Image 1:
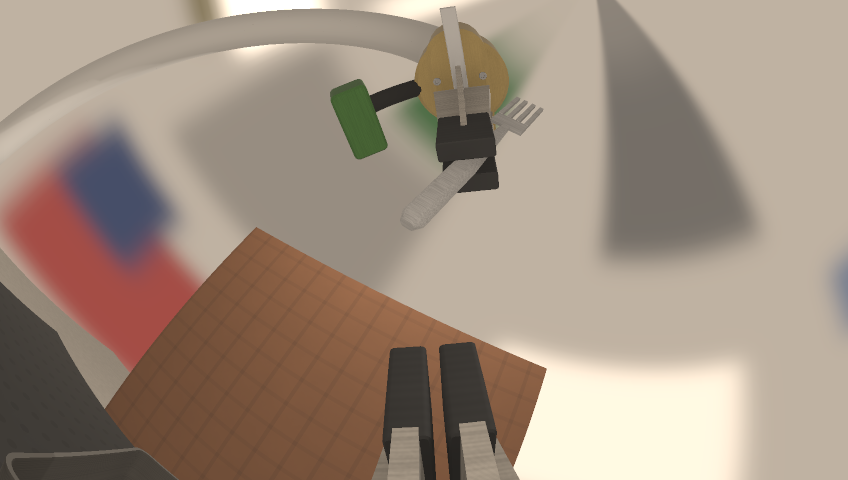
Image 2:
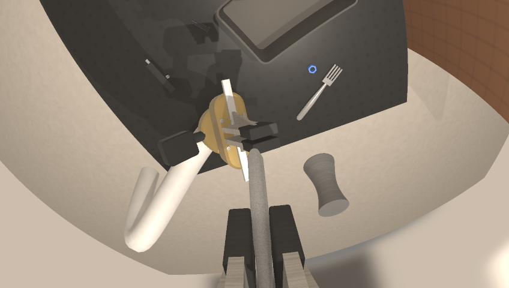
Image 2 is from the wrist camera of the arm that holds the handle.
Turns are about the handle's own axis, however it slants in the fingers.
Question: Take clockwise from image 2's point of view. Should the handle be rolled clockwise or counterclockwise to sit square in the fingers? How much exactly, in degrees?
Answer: 19 deg clockwise
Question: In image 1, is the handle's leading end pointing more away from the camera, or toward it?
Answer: Toward
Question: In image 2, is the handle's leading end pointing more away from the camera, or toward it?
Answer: Away
